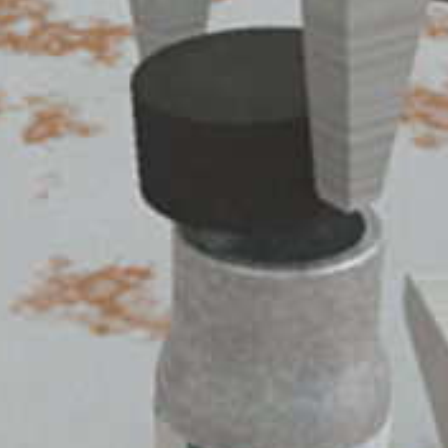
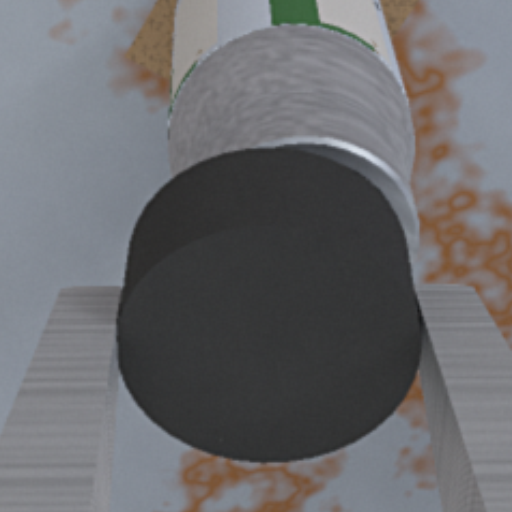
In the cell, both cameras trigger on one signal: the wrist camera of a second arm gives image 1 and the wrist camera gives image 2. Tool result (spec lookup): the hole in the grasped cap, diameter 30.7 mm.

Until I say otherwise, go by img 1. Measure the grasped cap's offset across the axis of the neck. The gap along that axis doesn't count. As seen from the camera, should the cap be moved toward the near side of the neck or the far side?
near
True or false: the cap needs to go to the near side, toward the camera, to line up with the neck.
True
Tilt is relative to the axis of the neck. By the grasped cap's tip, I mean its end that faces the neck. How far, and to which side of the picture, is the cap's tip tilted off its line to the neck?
4.0° to the right
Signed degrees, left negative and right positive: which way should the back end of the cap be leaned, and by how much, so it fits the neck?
+4.0°
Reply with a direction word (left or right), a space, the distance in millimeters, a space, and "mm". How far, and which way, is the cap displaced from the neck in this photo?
left 2.7 mm
